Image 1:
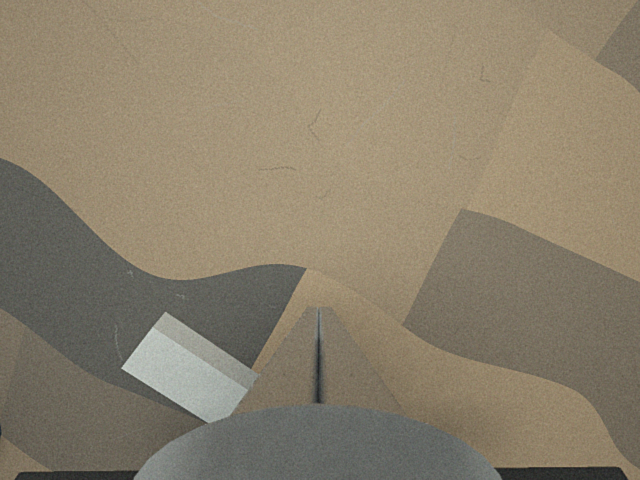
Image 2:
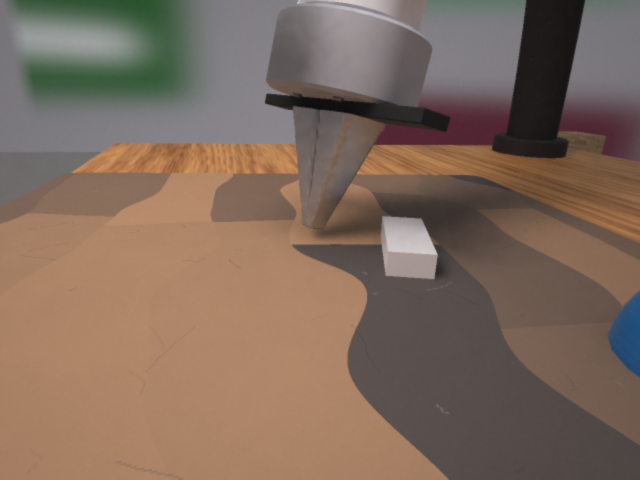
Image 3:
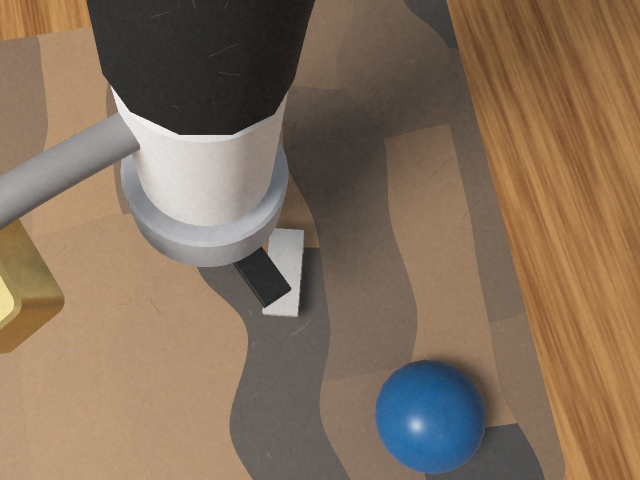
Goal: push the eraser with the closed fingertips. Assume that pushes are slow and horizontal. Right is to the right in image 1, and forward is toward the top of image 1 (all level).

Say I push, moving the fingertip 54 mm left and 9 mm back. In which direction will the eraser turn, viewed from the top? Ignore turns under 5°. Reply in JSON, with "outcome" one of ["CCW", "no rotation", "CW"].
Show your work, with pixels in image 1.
The push goes from (319, 314) to (166, 336).
In image 1, it goes mostly left.
The center of mass is at (203, 378).
The push's line passes above the center of mass.
Pushing left, above the center of mass, turns it counterclockwise.
Answer: {"outcome": "CCW"}

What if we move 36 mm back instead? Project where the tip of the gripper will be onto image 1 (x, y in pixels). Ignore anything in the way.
(319, 401)

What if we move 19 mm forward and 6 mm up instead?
(319, 267)
